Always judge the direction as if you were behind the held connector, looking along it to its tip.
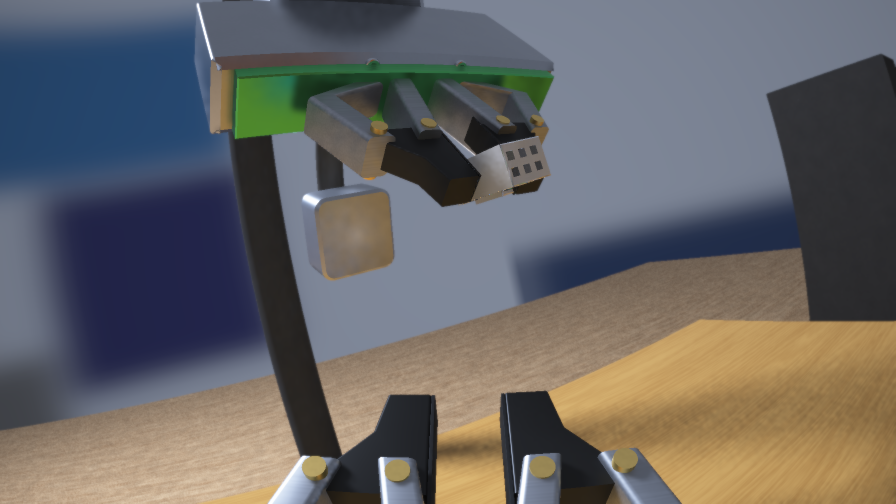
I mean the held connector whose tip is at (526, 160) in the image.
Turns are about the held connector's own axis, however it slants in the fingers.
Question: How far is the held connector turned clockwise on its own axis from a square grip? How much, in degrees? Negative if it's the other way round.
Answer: 7
